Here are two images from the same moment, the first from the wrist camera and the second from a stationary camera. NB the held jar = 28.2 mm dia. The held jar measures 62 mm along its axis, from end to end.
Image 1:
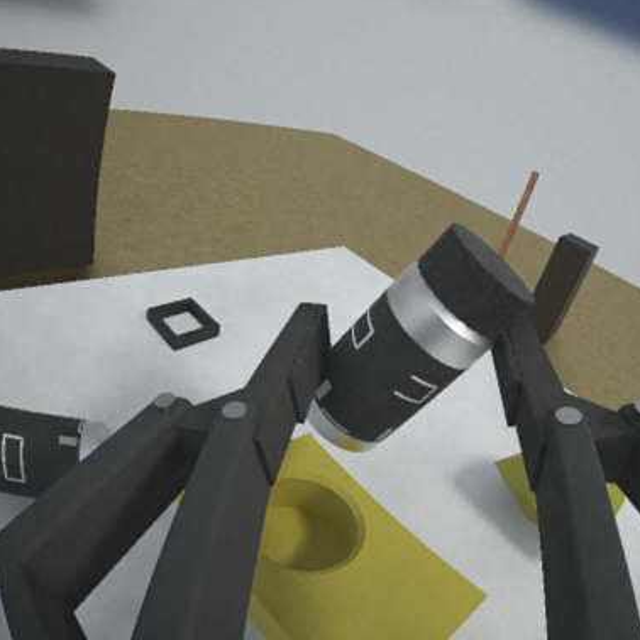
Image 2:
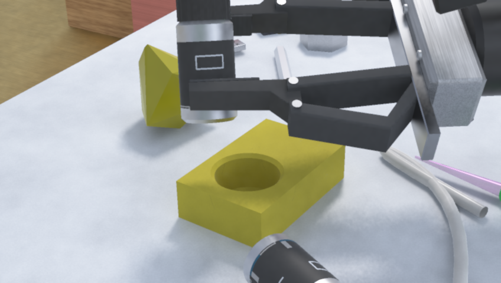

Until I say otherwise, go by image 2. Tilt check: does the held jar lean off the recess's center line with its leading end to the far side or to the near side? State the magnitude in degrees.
Near side, 22°
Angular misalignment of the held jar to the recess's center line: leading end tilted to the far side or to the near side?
Near side
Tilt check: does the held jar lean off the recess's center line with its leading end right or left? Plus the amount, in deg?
Right, 1°
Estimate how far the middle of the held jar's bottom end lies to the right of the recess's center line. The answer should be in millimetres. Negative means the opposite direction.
-18.4
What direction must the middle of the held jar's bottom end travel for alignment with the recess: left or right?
Right
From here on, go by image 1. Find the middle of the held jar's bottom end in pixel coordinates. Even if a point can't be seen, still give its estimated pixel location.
(337, 413)
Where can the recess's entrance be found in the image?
(303, 518)
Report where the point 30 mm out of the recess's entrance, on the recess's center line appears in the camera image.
(322, 460)
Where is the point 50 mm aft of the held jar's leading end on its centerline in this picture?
(459, 297)
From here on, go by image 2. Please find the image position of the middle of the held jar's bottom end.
(209, 120)
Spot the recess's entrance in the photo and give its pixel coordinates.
(247, 171)
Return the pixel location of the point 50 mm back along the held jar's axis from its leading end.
(204, 20)
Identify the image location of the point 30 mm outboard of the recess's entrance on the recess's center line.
(246, 120)
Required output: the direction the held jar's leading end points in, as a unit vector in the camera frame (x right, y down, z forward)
[0.05, 0.99, 0.13]
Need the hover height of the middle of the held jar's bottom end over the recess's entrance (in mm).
30.6 mm
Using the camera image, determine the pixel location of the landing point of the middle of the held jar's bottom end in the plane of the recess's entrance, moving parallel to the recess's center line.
(212, 172)
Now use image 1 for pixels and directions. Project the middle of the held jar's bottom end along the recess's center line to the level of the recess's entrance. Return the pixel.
(316, 475)
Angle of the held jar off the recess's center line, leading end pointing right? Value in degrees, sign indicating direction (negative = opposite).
-22
